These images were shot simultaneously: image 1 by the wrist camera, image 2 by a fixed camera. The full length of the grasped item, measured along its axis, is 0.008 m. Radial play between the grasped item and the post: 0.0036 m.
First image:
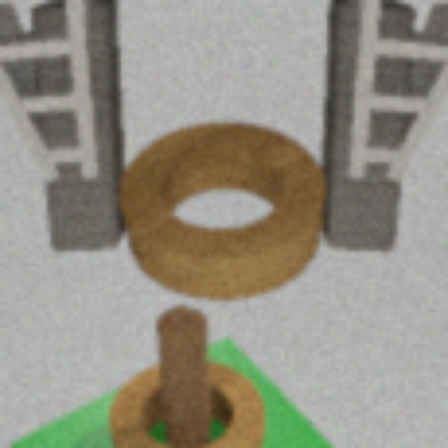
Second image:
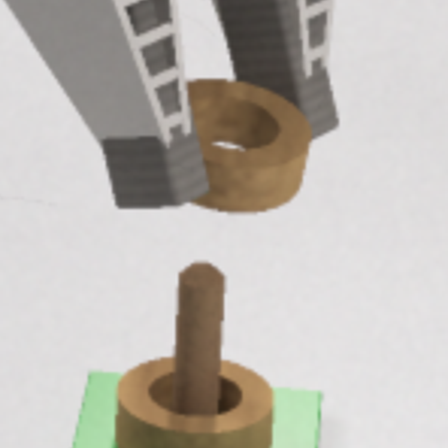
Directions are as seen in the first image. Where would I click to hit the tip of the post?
(181, 314)
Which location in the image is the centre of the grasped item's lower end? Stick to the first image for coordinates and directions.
(224, 229)
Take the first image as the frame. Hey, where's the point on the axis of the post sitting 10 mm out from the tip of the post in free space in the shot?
(178, 259)
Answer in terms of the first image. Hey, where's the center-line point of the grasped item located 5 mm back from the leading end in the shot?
(223, 202)
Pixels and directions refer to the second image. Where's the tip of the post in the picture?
(202, 267)
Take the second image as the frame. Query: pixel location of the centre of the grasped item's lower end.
(222, 168)
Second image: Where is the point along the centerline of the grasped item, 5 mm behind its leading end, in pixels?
(228, 140)
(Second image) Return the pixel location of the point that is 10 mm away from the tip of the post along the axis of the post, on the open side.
(205, 206)
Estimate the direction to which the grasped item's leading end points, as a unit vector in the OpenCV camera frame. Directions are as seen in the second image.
[-0.14, 0.87, 0.48]
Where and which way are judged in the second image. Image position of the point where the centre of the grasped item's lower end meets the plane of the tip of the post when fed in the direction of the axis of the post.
(217, 251)
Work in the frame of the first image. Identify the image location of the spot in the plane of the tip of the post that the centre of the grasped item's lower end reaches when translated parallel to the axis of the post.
(224, 307)
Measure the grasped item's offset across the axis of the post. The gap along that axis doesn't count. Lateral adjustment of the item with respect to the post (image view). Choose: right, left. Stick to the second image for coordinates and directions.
Left
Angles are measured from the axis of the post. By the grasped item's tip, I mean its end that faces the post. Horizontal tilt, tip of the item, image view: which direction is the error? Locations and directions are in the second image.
Left
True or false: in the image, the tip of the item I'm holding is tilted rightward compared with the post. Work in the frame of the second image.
False
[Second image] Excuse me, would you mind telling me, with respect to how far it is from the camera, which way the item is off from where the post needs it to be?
Too far from the camera
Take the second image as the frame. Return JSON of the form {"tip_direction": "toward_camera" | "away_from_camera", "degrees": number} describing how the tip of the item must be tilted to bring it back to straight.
{"tip_direction": "toward_camera", "degrees": 8}
